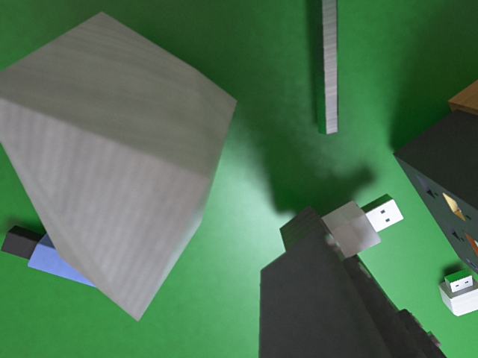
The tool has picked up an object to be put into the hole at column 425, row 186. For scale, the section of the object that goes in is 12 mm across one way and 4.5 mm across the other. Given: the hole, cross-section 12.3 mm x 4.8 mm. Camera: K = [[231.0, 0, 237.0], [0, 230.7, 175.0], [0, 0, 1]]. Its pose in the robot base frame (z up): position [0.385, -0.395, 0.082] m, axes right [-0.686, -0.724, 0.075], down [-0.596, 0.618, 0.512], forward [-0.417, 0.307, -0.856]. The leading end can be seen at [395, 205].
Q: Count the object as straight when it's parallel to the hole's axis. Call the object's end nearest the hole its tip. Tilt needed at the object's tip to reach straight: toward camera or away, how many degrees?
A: Toward, 5°
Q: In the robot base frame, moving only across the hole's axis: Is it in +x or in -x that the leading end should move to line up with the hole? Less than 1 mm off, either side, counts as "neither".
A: +x
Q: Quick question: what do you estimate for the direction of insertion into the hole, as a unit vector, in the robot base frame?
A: [0.00, -1.00, 0.00]
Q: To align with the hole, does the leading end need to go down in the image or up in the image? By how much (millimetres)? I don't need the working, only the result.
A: 0 mm
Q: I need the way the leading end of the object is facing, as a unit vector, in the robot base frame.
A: [-0.12, -0.99, 0.00]
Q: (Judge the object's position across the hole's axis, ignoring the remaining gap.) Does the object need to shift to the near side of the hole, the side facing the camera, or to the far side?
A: near
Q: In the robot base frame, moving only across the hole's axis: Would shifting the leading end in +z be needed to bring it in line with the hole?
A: yes
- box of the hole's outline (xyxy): [415, 173, 436, 199]
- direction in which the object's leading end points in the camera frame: [0.80, -0.54, -0.25]
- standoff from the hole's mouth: 12 mm
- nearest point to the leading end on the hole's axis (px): [396, 205]
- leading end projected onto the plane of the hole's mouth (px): [423, 188]
